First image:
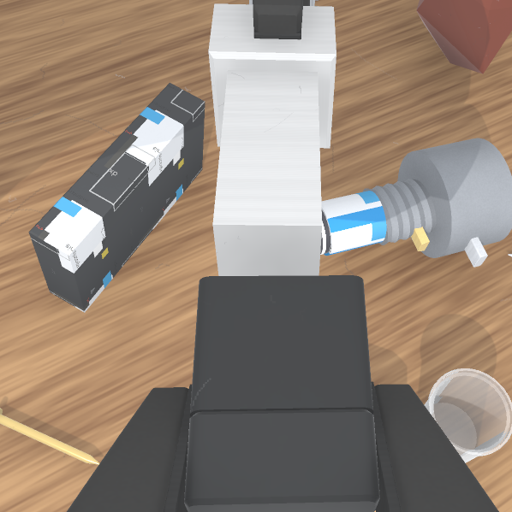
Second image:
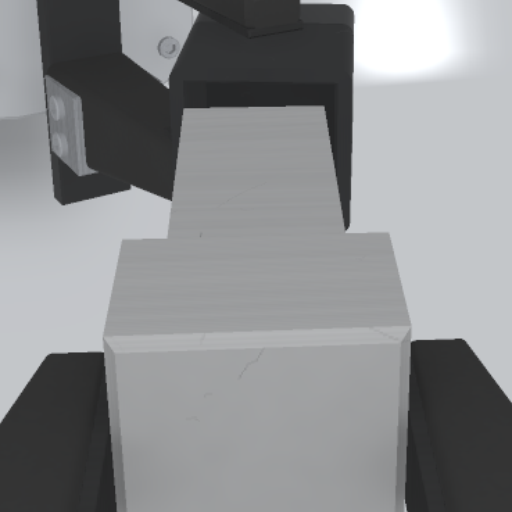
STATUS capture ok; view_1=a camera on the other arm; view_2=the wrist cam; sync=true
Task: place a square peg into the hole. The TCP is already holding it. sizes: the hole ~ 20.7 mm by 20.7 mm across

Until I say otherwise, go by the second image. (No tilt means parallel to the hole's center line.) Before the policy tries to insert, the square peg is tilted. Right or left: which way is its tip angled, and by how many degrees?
Left, 6 degrees
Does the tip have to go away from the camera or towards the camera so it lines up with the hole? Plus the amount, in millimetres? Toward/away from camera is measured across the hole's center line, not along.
Away, 2.3 mm
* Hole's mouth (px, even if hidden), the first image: (281, 315)
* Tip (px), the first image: (268, 259)
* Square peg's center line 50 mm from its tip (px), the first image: (274, 80)
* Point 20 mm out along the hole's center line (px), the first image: (281, 219)
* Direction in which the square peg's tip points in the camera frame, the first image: [0.02, 0.78, -0.62]
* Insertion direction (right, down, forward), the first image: [0.03, 0.84, -0.55]
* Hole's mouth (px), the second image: (261, 153)
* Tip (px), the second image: (255, 170)
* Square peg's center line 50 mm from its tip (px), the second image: (260, 394)
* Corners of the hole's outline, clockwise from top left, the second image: (186, 83), (334, 85), (333, 219), (191, 217)
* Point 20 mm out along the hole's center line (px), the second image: (248, 214)
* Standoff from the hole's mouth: 11.4 mm
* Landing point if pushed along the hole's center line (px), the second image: (262, 138)
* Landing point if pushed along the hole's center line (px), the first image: (268, 316)
